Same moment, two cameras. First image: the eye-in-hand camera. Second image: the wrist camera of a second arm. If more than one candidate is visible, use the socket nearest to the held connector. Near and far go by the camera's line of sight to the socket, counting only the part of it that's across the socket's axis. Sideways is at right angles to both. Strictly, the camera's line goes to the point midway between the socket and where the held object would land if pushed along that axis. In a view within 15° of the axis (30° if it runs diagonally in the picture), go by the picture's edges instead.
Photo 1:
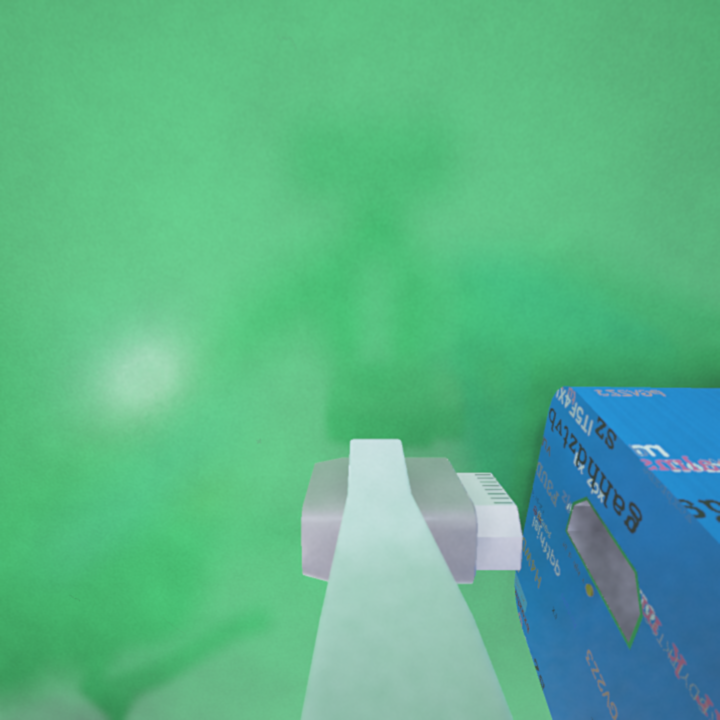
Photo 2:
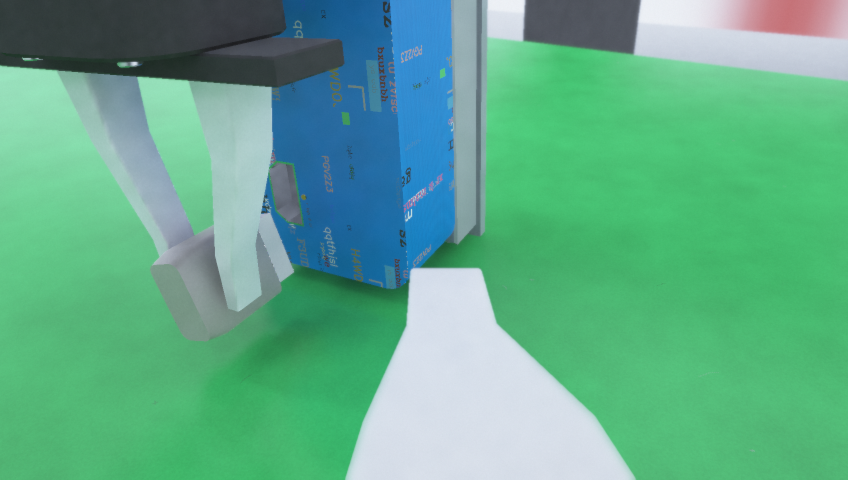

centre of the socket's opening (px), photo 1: (601, 556)
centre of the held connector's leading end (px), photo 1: (502, 512)
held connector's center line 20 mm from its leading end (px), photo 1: (404, 512)
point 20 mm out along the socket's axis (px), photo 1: (485, 554)
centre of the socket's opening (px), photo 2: (285, 193)
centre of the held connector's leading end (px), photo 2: (271, 243)
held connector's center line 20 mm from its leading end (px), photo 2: (229, 271)
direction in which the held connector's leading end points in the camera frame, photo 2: [0.46, -0.43, 0.78]
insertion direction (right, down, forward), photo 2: [0.46, -0.45, 0.76]
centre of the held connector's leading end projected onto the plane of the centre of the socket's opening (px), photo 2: (296, 226)
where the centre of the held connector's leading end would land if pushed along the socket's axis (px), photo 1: (567, 513)
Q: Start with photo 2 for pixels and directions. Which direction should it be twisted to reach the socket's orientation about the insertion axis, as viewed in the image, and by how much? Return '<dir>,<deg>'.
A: clockwise,16
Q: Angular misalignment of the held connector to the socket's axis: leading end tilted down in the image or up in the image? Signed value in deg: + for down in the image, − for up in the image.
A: 1
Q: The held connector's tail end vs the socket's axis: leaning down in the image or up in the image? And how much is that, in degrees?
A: 1 degree up
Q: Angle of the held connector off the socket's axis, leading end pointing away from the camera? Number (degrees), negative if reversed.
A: 1
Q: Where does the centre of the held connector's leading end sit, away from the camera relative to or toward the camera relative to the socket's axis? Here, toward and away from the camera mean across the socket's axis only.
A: away
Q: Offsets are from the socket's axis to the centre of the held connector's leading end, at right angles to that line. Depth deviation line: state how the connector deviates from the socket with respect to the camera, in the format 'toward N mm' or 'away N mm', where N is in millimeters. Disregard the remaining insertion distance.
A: away 5 mm
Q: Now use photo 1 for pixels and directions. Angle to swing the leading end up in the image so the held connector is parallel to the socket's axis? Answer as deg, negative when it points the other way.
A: -1
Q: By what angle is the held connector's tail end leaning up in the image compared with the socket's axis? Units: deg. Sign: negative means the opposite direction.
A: -1
